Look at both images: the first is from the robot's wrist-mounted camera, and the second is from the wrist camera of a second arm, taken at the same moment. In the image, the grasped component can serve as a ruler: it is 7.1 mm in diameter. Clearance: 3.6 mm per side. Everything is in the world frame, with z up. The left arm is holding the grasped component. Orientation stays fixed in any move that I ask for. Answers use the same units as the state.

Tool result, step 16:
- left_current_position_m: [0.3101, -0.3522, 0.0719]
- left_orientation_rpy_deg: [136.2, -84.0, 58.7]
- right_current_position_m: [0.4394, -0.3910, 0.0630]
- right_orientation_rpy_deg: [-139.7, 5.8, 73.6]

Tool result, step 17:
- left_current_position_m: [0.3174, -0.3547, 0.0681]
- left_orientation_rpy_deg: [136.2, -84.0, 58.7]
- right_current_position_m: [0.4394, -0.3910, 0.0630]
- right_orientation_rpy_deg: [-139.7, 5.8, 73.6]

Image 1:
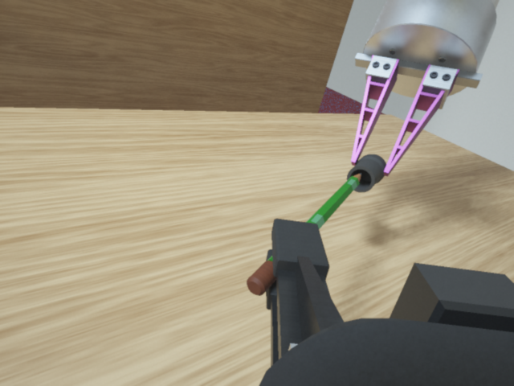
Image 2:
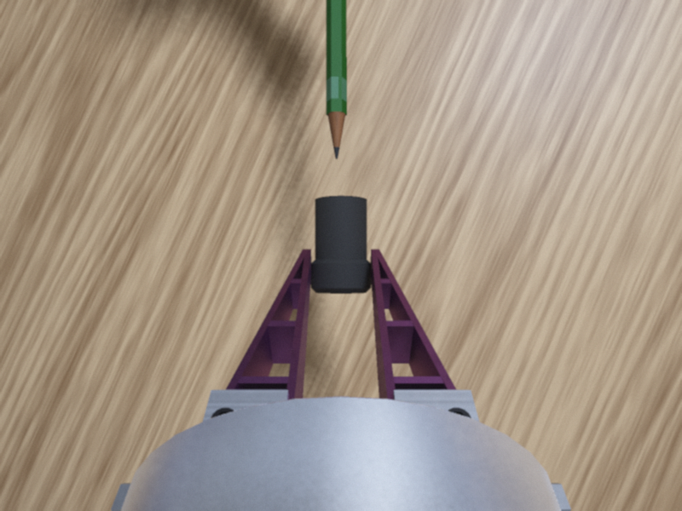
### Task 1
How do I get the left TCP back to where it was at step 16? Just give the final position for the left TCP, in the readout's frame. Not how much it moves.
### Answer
[0.3101, -0.3522, 0.0719]
